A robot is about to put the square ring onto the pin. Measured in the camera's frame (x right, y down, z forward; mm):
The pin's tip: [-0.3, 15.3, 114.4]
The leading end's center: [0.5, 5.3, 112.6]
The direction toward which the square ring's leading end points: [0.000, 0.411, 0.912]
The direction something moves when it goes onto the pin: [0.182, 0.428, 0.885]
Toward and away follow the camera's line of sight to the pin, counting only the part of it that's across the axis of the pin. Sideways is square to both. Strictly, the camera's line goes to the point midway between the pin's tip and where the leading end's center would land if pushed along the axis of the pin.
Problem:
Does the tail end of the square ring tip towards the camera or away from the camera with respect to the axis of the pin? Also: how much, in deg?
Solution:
6° towards

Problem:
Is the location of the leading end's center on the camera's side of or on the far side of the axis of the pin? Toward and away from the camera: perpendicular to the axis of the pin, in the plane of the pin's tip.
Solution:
far side

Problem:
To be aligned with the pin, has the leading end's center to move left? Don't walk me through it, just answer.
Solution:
yes

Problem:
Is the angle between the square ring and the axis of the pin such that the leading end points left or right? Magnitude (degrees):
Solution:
9° left
